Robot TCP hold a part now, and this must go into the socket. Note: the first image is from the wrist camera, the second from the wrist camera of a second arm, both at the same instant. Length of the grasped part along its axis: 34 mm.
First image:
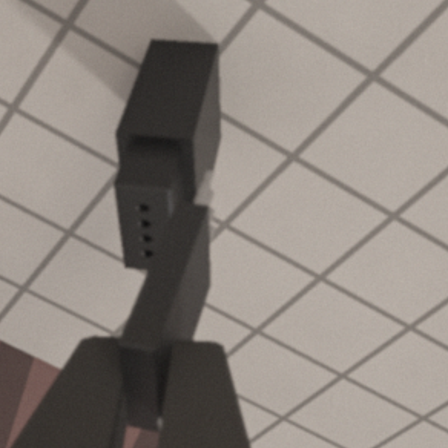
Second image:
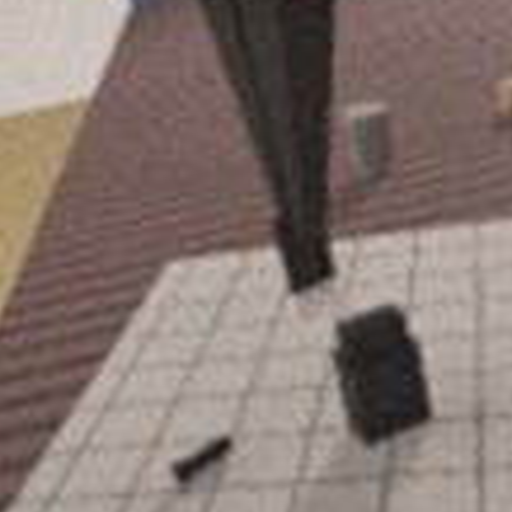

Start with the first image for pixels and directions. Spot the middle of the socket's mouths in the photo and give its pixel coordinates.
(145, 231)
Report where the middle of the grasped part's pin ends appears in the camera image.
(210, 201)
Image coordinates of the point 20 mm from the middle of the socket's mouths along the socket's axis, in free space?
(114, 337)
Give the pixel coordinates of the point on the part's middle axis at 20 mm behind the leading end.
(173, 301)
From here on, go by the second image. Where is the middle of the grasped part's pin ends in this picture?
(320, 309)
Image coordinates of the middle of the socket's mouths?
(369, 316)
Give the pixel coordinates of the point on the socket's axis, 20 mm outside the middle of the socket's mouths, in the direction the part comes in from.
(357, 255)
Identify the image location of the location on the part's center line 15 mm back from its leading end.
(309, 267)
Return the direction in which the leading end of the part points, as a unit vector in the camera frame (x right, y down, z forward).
[0.23, 0.88, 0.42]
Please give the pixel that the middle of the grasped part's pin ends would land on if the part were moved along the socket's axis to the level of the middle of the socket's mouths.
(322, 316)
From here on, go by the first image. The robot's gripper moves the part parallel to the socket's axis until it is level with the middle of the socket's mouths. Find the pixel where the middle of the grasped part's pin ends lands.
(212, 190)
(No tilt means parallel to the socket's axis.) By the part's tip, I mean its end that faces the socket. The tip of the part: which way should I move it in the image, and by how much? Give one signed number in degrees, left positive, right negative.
6°
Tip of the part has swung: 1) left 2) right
2
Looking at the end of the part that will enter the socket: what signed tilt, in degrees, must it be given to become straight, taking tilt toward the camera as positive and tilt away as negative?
3°
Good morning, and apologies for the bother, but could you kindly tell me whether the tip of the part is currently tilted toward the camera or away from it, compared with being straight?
Away
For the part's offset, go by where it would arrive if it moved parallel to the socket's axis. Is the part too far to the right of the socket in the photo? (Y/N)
Y
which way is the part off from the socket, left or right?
right
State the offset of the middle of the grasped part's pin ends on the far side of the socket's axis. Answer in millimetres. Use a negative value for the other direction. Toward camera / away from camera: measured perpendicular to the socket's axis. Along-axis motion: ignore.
-12.8
